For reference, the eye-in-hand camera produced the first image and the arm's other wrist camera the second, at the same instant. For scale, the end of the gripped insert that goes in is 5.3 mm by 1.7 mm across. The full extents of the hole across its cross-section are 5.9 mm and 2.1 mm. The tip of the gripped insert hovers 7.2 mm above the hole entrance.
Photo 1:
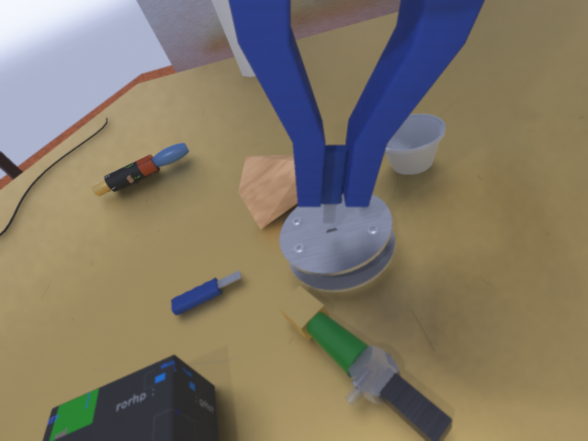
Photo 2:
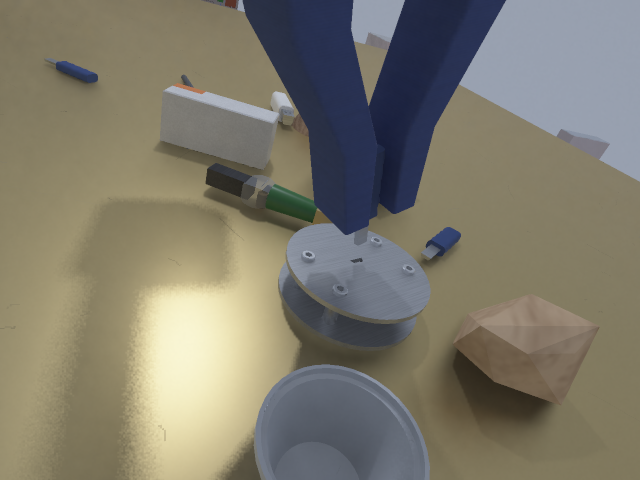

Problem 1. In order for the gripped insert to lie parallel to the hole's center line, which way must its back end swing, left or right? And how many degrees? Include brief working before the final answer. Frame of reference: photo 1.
Bottom at x=328, y=221
30 mm back along its center line: x=333, y=165
If it were straight, that would be at x=309, y=169
The difference has a component of 23.7 px right
At about 2.58 px/mm, that's 23.7 / 2.58 = 9.2 mm
Its back end leans asin(9.2 / 30) = 18° that way, so its bottom points left
Final answer: 18° left
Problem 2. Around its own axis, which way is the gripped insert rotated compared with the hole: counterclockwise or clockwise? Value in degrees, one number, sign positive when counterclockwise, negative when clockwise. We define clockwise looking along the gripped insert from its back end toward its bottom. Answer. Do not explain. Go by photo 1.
0
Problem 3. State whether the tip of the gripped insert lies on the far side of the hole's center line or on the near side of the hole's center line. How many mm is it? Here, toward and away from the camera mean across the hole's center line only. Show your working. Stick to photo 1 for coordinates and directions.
Photo 1: bottom at x=328, y=221, hole at x=331, y=230
Photo 2: bottom at x=360, y=242, hole at x=357, y=260
Let g be the gap along the axis, d the offset away from photo 1's camera, and s the offset to the right in photo 1
s ≈ -0.2 mm
In photo 1 it looks 4.0 mm out along the axis: 0.71 g + 0.7 d = 4.0
In photo 2 it looks 6.6 mm out along the axis: 0.84 g - 0.28 d - 0.46 s = 6.6
Solving: g = 7.2 mm, d = -1.6 mm
Final answer: 1.6 mm to the near side
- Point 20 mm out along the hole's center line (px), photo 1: x=320, y=198
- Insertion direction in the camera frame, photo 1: [0.31, 0.69, 0.65]
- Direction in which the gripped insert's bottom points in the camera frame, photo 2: [0.00, 0.73, 0.68]
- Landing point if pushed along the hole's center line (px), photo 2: x=354, y=258
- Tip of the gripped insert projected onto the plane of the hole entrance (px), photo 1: x=332, y=232
